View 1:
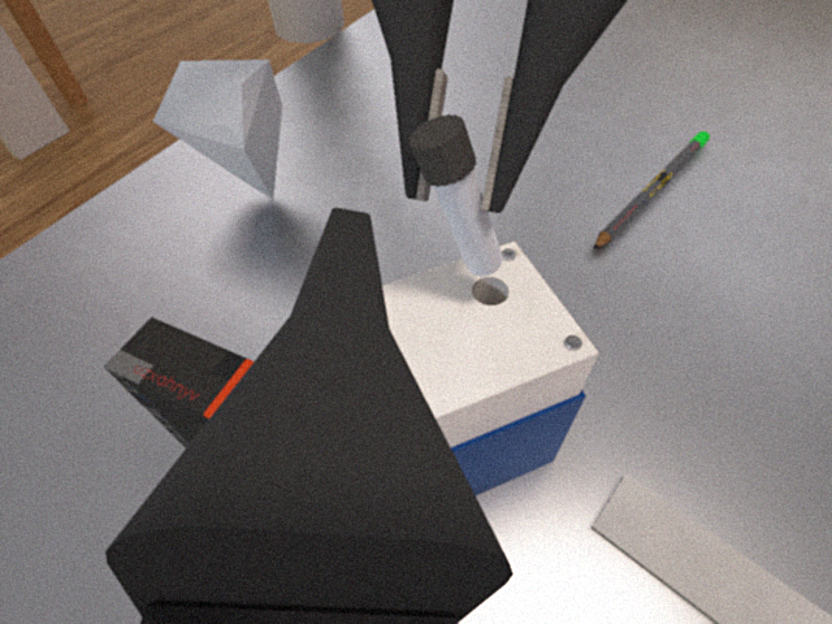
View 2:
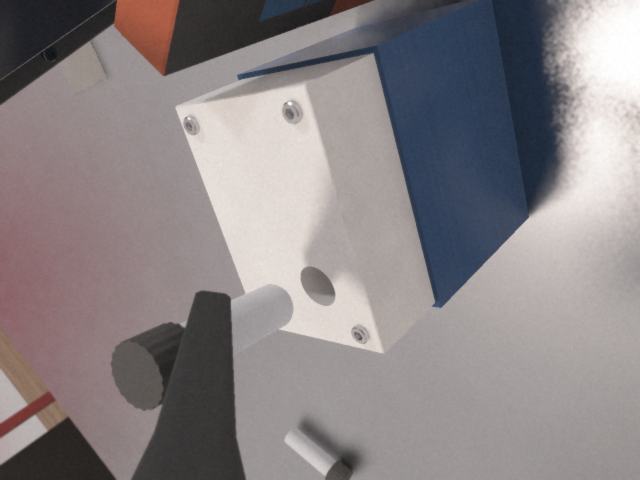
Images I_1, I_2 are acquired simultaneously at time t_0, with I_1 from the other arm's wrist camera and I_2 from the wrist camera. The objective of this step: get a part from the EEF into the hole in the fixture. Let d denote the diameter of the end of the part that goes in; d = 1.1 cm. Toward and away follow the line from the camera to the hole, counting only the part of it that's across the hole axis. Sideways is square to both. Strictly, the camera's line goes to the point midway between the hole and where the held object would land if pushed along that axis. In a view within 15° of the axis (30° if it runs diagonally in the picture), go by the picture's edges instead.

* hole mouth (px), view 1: [490, 290]
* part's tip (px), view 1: [485, 264]
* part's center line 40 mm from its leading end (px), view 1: [442, 149]
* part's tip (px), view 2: [276, 304]
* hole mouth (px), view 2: [317, 286]
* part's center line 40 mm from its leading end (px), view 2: [156, 365]
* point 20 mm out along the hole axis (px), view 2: [265, 327]
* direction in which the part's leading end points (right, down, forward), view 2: [0.52, -0.21, 0.83]
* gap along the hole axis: 14 mm
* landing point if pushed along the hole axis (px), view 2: [313, 276]
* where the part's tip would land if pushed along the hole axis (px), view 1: [482, 294]
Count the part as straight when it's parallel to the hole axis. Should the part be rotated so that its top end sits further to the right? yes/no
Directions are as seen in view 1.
yes
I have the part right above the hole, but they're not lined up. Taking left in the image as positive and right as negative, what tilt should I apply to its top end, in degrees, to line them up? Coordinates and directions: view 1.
-20°
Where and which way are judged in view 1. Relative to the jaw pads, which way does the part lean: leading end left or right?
right
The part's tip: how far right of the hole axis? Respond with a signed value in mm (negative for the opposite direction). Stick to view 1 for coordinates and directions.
-2
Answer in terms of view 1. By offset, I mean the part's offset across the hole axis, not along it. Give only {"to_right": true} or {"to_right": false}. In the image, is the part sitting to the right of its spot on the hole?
{"to_right": false}
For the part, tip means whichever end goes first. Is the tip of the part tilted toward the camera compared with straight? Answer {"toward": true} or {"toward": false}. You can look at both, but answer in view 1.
{"toward": true}
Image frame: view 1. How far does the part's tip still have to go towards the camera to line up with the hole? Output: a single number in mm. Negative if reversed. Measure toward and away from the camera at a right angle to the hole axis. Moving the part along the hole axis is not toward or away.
-2
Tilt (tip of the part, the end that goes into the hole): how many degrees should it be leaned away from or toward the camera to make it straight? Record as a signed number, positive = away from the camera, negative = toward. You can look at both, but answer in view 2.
-19°
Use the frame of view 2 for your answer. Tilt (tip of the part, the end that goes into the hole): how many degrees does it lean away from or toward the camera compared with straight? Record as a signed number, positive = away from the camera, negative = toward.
19°
